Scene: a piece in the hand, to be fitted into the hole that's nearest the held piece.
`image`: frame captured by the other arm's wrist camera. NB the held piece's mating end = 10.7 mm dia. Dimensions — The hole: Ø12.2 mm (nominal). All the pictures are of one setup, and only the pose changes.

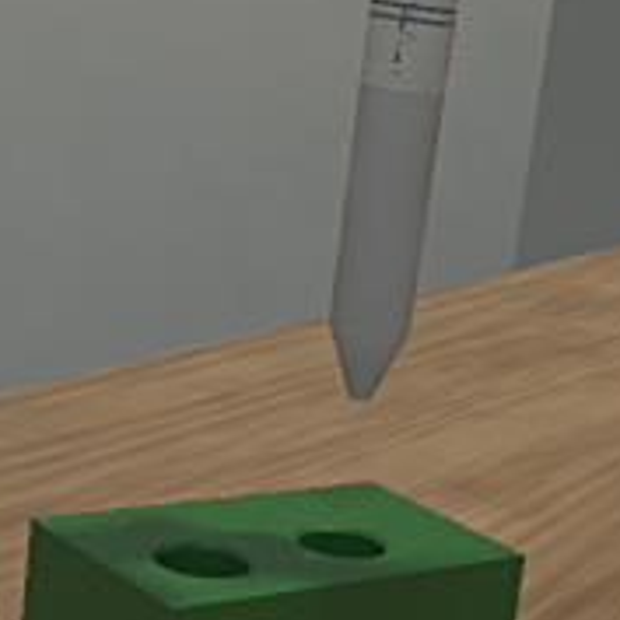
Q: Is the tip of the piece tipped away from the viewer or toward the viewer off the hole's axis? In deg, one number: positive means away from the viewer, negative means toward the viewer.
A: -1

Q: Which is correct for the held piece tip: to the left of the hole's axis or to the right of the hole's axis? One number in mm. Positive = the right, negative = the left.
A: -0.1

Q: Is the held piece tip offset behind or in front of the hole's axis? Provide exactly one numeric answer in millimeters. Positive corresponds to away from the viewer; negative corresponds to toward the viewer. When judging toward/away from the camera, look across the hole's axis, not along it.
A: -1.9

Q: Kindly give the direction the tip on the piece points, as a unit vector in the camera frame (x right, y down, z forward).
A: [-0.14, 0.96, 0.24]

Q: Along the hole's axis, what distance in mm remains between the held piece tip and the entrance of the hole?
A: 20.3 mm

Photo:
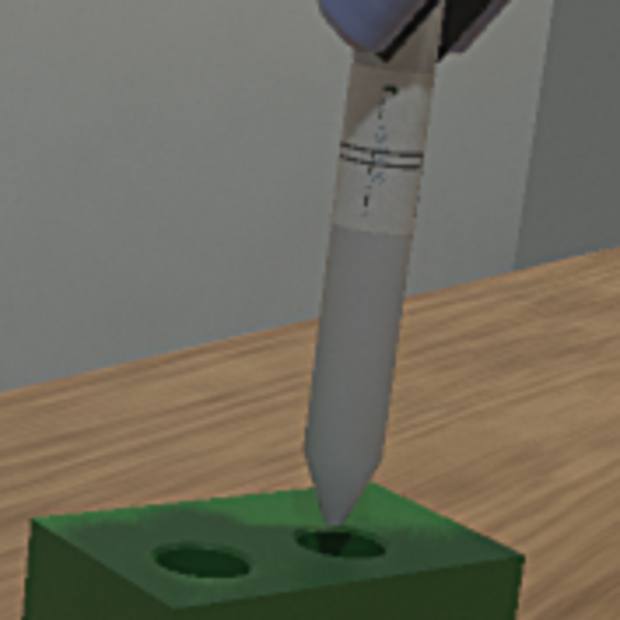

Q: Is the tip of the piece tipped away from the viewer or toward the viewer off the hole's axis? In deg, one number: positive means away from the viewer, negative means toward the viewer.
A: 0

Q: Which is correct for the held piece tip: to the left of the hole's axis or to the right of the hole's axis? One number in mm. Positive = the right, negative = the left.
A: -1.4

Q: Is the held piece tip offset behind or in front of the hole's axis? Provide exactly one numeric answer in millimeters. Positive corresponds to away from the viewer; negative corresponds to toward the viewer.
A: +0.8

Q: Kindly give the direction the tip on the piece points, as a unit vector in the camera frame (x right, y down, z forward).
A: [-0.13, 0.96, 0.25]

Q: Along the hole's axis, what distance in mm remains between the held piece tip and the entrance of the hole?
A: 2.2 mm

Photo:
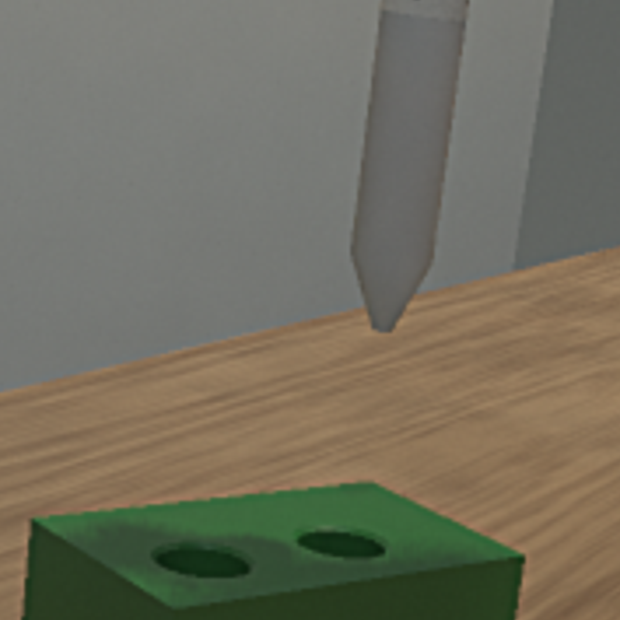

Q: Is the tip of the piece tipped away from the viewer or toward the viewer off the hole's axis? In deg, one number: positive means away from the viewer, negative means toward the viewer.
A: +2

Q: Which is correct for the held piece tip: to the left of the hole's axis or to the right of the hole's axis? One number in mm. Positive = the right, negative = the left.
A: +1.6

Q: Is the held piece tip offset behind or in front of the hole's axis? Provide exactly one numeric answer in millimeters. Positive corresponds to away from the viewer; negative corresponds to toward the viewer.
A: -1.7

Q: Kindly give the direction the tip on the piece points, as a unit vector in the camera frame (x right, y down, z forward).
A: [-0.13, 0.95, 0.29]

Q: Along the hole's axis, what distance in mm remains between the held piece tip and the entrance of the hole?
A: 29.8 mm

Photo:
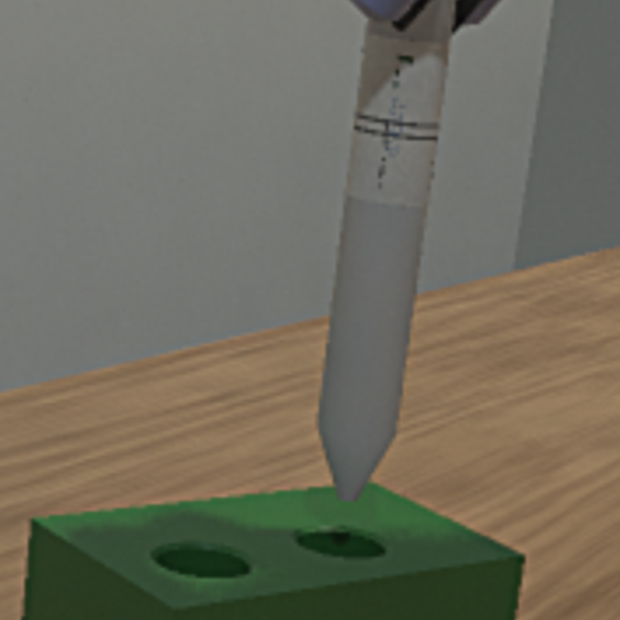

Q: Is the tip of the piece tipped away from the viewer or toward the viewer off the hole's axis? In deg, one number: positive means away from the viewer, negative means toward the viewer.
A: 0

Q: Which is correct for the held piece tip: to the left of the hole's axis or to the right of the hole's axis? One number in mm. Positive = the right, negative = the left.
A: 0.0

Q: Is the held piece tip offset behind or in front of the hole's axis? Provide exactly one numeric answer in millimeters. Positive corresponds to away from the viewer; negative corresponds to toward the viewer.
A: 0.0

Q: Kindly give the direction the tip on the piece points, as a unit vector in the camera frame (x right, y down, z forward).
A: [-0.13, 0.96, 0.25]

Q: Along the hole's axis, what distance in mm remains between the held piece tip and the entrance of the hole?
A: 6.1 mm

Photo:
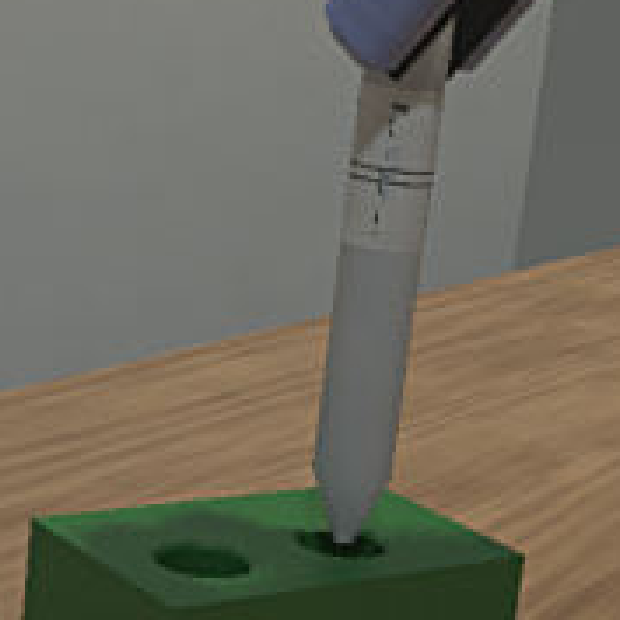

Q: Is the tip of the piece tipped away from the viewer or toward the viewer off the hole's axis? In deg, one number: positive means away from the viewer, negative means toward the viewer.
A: 0

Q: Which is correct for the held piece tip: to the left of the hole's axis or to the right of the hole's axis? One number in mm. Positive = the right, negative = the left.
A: +0.1

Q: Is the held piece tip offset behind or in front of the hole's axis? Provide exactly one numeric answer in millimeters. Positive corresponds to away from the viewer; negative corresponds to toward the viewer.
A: +0.1

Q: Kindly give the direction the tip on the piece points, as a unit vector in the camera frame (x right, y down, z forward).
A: [-0.13, 0.96, 0.25]

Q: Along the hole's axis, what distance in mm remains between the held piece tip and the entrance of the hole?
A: 0.2 mm

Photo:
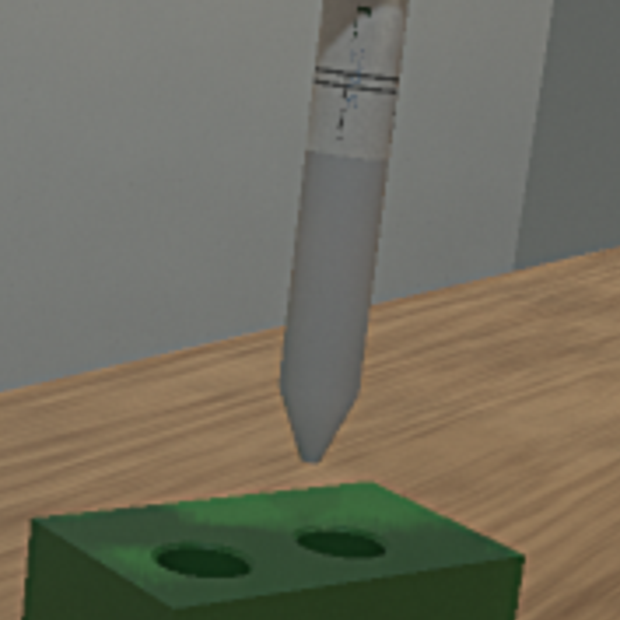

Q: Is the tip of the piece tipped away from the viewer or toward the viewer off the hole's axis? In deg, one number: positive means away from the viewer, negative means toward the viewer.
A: -3

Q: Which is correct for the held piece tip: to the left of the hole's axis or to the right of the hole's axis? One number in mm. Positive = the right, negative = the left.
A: -5.5

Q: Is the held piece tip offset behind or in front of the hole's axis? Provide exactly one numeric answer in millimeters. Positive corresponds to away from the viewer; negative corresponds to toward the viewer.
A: -1.5

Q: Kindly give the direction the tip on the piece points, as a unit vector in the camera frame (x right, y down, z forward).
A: [-0.13, 0.97, 0.20]

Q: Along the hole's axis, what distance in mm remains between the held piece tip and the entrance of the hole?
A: 11.0 mm

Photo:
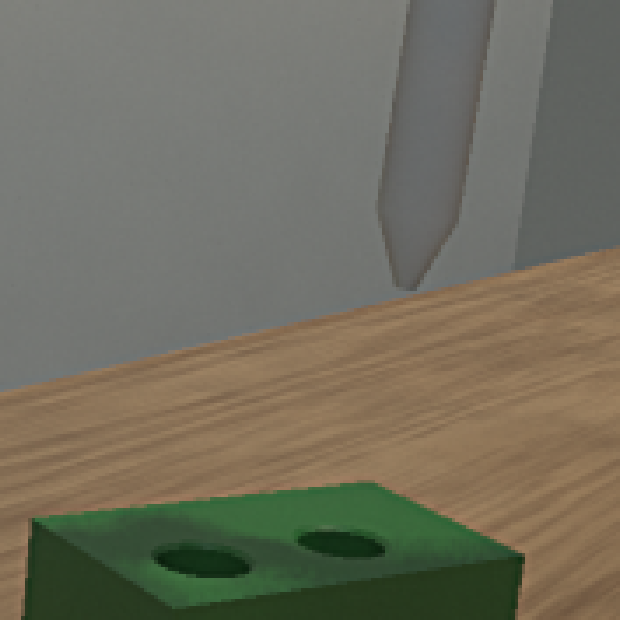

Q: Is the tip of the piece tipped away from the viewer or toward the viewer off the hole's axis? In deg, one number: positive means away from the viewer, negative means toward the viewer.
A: -3

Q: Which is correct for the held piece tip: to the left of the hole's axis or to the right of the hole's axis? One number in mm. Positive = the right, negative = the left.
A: +3.9

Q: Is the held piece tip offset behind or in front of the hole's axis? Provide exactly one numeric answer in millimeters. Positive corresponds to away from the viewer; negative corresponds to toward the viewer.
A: -2.3

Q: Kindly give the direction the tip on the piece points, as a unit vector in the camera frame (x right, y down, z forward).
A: [-0.16, 0.97, 0.20]

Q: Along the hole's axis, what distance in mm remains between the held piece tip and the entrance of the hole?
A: 35.7 mm

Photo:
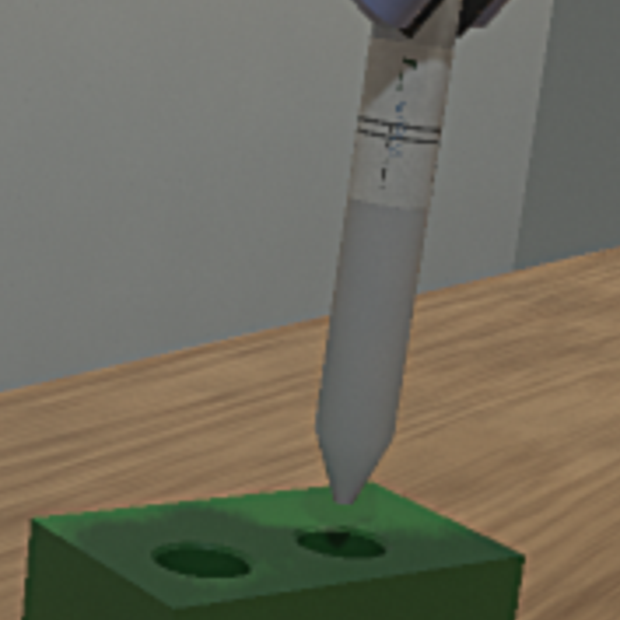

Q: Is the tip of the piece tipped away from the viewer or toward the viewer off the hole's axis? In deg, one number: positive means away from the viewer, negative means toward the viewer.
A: -2

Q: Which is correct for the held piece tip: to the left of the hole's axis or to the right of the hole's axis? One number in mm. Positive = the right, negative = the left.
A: -0.4

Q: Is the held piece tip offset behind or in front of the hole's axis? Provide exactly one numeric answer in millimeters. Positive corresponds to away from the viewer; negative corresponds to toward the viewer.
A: 0.0

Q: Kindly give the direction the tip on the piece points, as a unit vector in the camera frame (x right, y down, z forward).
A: [-0.15, 0.96, 0.22]

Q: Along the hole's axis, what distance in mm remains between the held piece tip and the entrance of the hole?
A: 5.5 mm
